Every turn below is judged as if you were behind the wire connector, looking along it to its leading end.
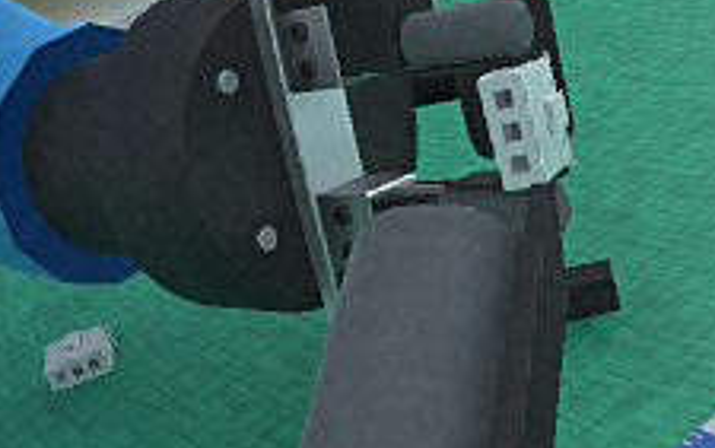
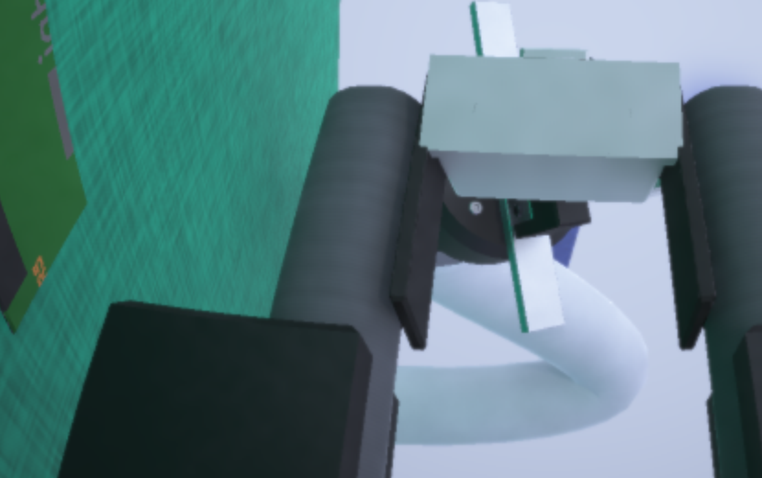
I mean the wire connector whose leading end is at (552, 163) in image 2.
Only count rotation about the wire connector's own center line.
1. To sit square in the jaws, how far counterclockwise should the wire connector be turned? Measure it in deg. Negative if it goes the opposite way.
2.1
